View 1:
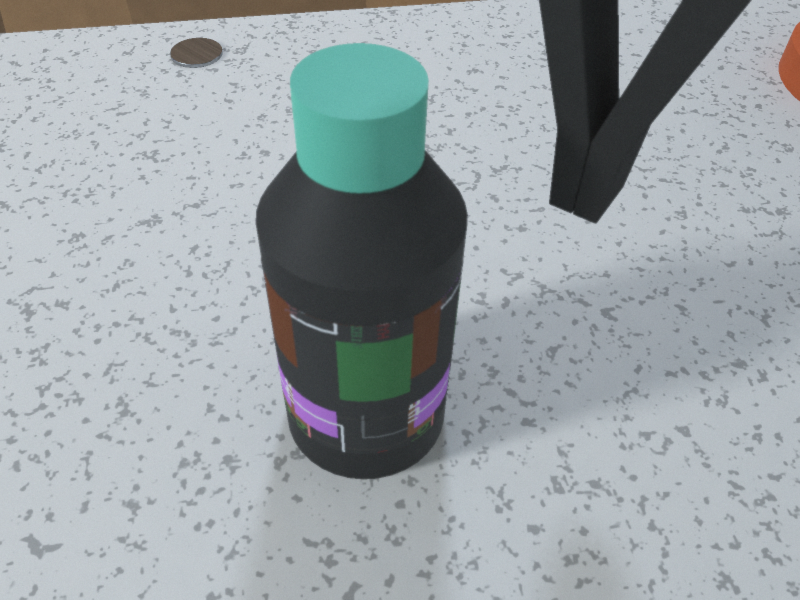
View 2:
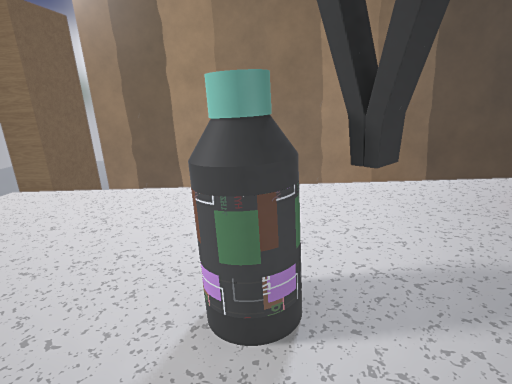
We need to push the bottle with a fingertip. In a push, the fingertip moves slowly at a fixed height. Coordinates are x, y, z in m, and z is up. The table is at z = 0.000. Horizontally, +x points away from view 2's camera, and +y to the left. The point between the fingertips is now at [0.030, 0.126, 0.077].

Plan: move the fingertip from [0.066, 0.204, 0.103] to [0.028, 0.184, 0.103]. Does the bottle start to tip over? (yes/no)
yes
